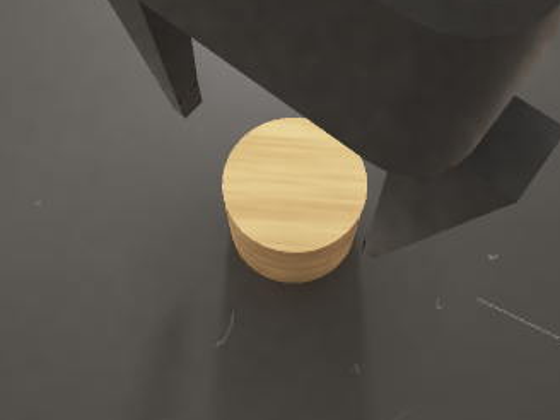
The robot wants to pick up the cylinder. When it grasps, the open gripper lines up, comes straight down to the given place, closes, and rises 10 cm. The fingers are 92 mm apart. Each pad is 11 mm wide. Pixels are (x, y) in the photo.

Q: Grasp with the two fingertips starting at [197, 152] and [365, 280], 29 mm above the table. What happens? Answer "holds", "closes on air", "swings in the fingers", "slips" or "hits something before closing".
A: holds
